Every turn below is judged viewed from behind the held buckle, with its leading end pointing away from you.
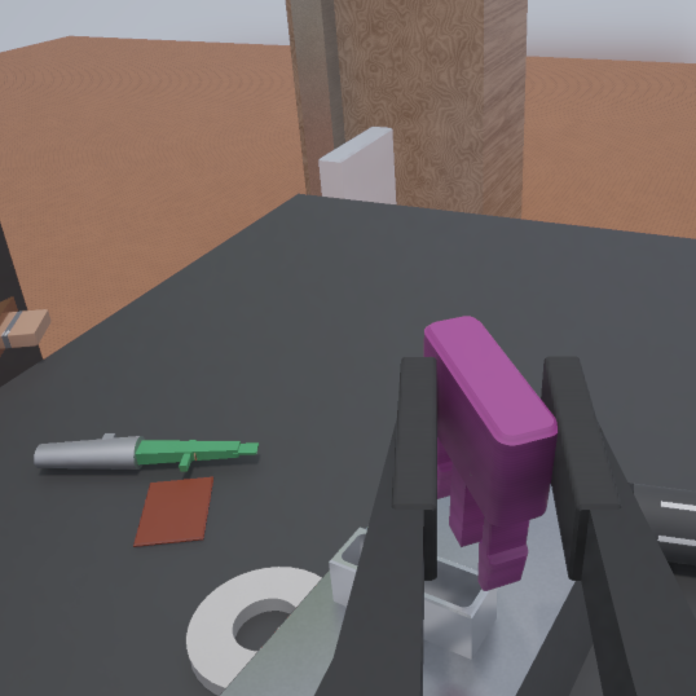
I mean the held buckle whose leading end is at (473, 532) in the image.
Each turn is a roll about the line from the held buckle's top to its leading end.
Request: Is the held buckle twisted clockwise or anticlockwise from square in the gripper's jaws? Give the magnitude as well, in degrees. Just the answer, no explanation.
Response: 22° anticlockwise
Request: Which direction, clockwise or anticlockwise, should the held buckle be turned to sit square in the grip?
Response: Clockwise
